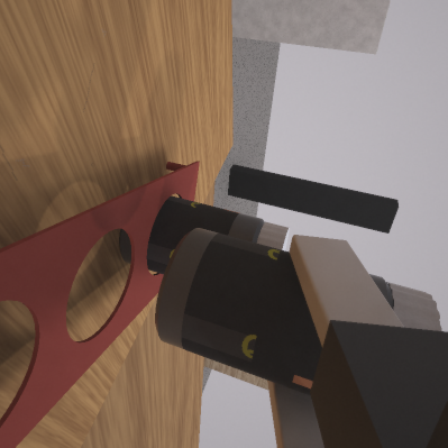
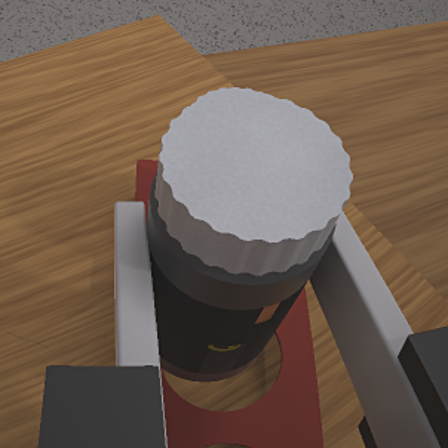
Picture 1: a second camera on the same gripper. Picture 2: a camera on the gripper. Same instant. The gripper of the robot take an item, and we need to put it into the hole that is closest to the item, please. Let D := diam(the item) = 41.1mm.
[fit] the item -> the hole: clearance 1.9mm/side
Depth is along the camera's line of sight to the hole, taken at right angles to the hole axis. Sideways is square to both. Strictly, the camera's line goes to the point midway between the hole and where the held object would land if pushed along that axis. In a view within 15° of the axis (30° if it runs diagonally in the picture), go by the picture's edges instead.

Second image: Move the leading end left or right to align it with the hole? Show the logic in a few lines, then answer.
Leading end at (202, 323), hole at (222, 353)
Gap along the axis ≈ 30.9 mm
Pushed straight in, it lands at (190, 355)
Its miss has a component of 28.3 px left
Scale that way ≈ 2.74 px/mm
Offset = 28.3 / 2.74 = 10.3 mm
Answer: Right

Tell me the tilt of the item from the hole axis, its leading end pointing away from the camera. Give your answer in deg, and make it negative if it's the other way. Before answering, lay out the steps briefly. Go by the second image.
Leading end at (202, 323)
50 mm back along its center line: (232, 240)
If it were straight, that would be at (232, 240)
The difference has a component of 0.0 px toward the camera
At about 3.49 px/mm, that's 0.0 / 3.49 = 0.0 mm
Its back end leans asin(0.0 / 50) = 0° that way
Answer: 0

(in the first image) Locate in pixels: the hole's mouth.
(105, 283)

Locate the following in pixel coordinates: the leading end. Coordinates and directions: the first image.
(179, 281)

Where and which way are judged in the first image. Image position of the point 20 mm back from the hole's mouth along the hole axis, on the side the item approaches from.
(150, 298)

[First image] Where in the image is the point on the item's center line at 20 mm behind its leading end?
(231, 297)

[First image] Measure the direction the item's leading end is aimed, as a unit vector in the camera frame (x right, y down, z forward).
[-0.94, -0.22, 0.26]

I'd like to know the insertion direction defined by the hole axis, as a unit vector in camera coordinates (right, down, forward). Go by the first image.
[-0.94, -0.22, 0.26]

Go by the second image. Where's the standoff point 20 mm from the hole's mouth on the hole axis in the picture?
(232, 333)

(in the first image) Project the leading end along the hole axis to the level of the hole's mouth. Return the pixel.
(106, 258)

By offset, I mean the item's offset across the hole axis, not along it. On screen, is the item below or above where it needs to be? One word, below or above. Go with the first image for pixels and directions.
above

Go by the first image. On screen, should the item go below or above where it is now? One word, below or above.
below
